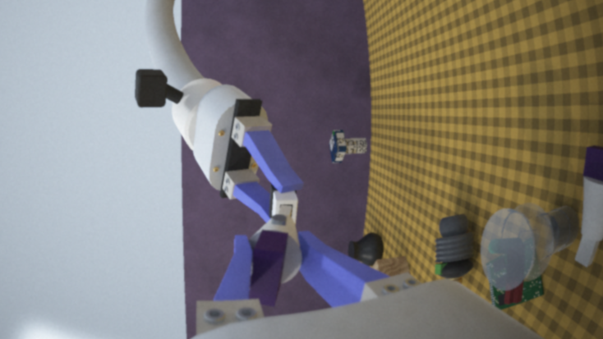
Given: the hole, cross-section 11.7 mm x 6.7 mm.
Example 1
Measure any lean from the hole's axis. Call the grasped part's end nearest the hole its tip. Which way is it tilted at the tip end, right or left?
right
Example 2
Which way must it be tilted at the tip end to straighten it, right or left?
left
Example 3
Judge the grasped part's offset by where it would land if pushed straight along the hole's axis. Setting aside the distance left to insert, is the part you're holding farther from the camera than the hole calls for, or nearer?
Nearer
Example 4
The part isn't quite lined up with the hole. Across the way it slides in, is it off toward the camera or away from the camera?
toward
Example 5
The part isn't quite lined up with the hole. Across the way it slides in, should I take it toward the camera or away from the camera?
away
